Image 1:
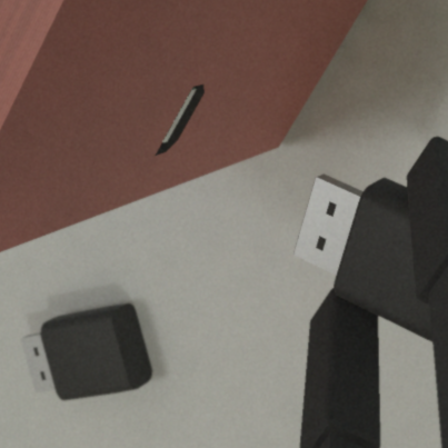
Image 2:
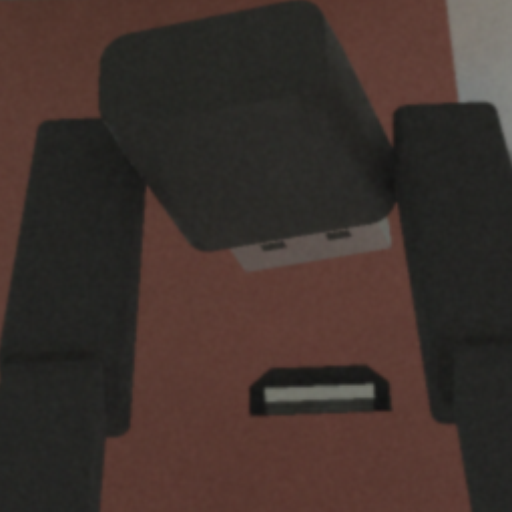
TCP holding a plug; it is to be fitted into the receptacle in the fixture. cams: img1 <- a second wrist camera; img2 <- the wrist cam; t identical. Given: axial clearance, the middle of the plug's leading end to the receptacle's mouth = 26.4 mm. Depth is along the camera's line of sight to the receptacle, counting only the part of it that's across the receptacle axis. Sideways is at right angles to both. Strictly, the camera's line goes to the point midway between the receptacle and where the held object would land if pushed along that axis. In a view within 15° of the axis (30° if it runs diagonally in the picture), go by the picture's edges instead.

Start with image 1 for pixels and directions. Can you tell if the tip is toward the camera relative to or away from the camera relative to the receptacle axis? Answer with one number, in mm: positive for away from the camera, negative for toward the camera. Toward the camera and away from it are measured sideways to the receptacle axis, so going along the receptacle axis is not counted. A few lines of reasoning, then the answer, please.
Image 1: tip at (309, 212), receptacle at (182, 119)
Image 2: tip at (317, 239), receptacle at (319, 389)
Let g be the gap along the axis, d the offset away from image 1's camera, and s the offset downward in image 1
s ≈ -1.6 mm
In image 1 it looks 25.6 mm out along the axis: 0.93 g + 0.37 d = 25.6
In image 2 it looks 13.5 mm out along the axis: 0.39 g + 0.83 d - 0.4 s = 13.5
Solving: g = 26.3 mm, d = 3.1 mm
So: +3.1

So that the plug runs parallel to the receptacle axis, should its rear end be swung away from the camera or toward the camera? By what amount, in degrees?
7° away

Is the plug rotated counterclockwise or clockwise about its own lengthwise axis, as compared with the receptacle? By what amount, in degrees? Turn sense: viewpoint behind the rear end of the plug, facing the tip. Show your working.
Across its tip, its midline runs from (298, 250) to (321, 173)
Matched to the receptacle, that would run from (298, 250) to (321, 173)
So it's rolled about 0°
So: 0°

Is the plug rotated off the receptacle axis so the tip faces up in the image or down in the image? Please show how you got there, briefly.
Tip at (309, 212)
10 mm back along its center line: (363, 237)
If it were straight, that would be at (356, 251)
The difference has a component of 14.9 px up in the image
At about 6.29 px/mm, that's 14.9 / 6.29 = 2.4 mm
Its rear end leans asin(2.4 / 10) = 14° that way, so its tip points down in the image
So: down
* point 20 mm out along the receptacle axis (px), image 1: (270, 192)
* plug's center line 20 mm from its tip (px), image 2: (254, 135)
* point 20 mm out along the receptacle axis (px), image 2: (319, 304)
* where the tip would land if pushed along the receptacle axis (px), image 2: (317, 357)
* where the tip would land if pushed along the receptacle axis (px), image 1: (194, 116)
